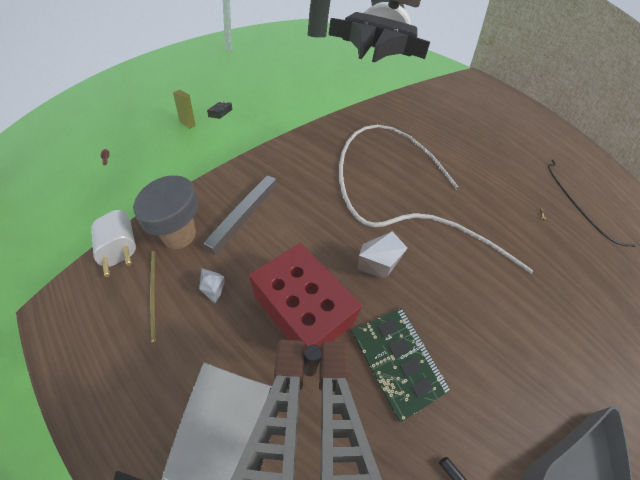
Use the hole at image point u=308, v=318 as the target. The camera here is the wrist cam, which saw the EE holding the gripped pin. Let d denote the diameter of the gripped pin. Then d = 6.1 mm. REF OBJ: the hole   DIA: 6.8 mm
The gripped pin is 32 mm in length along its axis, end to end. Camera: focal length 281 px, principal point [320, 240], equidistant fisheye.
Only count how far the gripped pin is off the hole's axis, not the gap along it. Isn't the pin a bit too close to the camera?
Yes
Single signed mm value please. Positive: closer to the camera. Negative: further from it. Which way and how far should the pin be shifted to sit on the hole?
-26
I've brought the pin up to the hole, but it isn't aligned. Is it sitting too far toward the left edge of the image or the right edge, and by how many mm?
The right edge, 4 mm
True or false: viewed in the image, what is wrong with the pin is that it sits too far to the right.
True
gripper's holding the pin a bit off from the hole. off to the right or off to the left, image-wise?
to the right
